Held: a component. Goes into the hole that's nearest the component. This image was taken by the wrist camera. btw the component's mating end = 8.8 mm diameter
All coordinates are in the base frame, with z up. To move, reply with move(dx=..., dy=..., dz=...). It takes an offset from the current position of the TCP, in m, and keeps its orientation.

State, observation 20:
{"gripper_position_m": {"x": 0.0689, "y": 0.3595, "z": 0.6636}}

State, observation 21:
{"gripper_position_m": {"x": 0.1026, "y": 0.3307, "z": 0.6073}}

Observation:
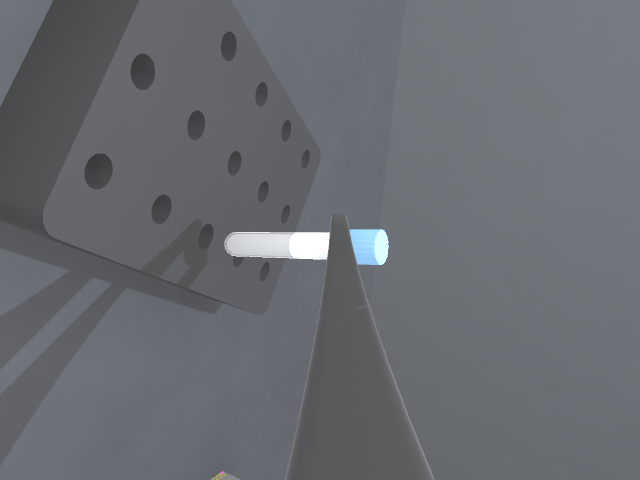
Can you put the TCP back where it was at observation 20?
move(dx=-0.0337, dy=0.0288, dz=0.0563)
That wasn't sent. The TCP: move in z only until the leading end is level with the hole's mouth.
move(dx=0.0000, dy=0.0000, dz=-0.0098)
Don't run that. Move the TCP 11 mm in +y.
move(dx=0.0000, dy=0.0110, dz=0.0000)
